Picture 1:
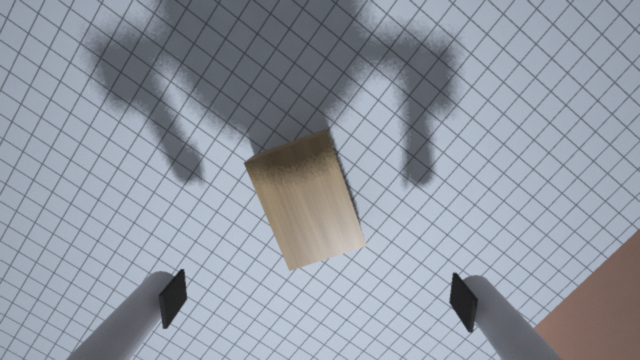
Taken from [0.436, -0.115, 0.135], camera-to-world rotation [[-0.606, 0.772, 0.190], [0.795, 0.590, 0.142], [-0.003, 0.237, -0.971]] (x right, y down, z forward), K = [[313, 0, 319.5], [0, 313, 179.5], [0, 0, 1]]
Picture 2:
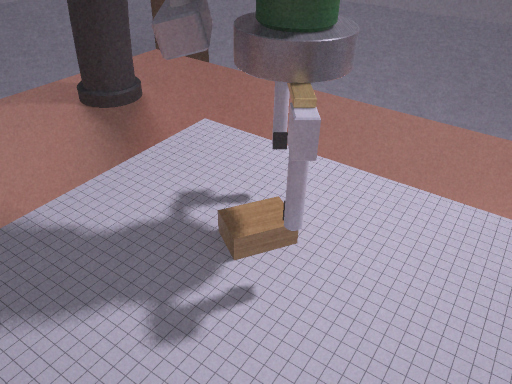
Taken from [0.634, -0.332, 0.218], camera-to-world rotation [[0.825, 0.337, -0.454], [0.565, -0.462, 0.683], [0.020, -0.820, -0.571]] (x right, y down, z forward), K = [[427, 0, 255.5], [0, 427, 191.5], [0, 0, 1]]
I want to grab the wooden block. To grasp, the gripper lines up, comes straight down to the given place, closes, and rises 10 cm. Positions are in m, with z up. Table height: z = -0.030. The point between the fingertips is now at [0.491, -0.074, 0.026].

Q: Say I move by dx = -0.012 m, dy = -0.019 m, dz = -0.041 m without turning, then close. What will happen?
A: It's held firmly, and lifts cleanly.

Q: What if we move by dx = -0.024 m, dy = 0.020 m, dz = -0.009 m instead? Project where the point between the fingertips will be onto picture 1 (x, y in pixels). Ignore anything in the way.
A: [392, 259]

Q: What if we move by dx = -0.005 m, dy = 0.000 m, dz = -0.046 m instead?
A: [325, 228]

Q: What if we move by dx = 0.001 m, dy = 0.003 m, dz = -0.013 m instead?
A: [323, 275]

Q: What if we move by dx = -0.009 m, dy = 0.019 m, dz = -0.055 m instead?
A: [356, 238]
